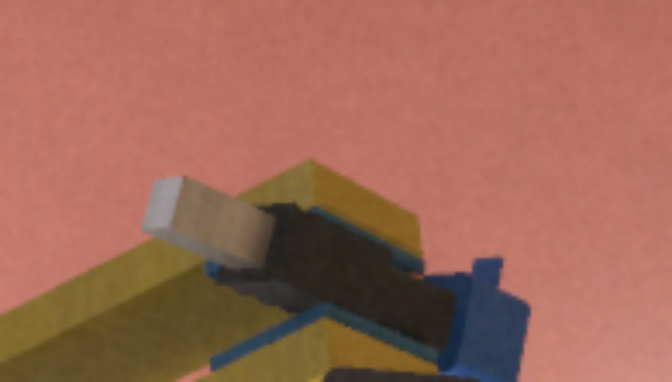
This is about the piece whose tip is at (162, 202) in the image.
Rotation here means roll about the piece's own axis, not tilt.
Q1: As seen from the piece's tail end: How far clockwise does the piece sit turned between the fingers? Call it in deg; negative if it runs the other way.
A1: -22
